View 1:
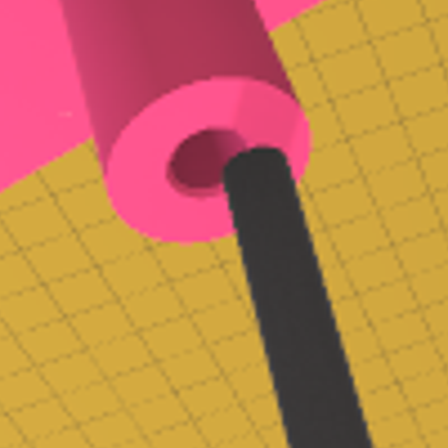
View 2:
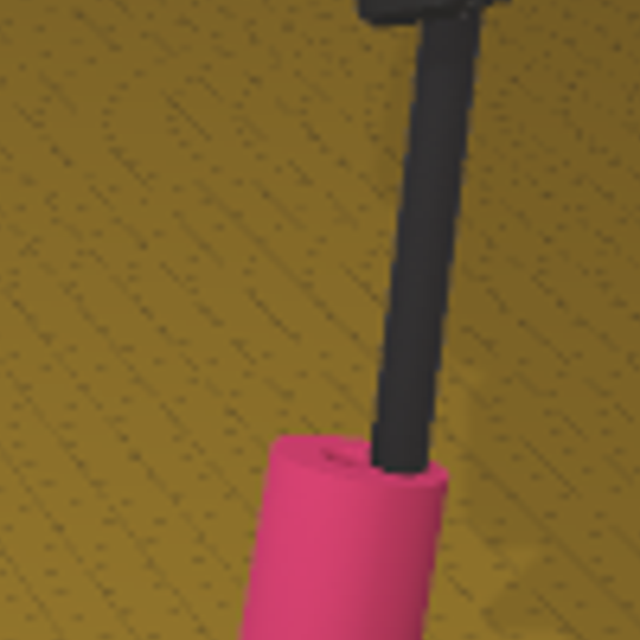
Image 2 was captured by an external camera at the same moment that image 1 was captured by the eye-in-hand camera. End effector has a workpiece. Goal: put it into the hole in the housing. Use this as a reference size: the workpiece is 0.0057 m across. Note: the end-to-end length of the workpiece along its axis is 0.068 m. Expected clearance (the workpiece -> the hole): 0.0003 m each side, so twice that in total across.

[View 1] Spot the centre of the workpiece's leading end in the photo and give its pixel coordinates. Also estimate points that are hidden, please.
(255, 169)
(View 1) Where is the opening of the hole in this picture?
(211, 162)
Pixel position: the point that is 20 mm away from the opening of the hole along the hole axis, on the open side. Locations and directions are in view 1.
(275, 348)
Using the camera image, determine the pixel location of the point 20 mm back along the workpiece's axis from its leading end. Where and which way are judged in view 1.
(313, 383)
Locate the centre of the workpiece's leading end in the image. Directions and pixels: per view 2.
(398, 463)
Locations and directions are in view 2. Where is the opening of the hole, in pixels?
(360, 460)
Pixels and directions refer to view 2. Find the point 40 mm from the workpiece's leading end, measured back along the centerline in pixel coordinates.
(447, 59)
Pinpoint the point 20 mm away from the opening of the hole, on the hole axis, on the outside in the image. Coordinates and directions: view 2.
(395, 253)
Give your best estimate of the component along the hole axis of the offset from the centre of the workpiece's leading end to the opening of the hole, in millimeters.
0.6 mm
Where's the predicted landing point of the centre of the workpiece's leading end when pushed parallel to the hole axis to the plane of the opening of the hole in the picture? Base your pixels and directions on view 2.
(397, 469)
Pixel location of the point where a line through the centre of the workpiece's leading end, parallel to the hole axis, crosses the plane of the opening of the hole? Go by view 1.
(253, 165)
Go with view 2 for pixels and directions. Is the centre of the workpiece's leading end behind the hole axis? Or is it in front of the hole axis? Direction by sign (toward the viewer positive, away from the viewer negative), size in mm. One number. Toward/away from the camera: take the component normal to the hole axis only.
+1.2
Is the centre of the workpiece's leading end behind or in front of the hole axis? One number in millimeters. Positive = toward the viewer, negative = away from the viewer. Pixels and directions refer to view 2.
+1.2
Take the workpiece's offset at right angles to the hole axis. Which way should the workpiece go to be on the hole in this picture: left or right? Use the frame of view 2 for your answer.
left
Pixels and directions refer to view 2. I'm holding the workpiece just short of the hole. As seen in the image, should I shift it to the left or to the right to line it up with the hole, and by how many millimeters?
To the left, 3.5 mm
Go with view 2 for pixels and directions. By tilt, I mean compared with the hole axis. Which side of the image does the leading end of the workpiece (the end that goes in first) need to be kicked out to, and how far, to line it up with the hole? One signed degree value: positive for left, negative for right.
2.5°
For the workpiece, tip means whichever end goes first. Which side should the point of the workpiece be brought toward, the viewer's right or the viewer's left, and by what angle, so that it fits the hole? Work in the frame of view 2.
The viewer's left, 2.5°
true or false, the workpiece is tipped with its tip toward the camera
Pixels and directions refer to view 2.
false
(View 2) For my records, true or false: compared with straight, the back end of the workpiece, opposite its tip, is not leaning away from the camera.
True
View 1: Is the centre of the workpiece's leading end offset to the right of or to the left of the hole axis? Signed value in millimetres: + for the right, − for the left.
+3.2
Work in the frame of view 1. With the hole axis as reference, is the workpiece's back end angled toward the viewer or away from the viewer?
away
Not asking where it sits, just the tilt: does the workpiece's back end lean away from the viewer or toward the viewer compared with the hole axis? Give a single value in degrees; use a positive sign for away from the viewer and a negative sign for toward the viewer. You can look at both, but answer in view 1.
+7.6
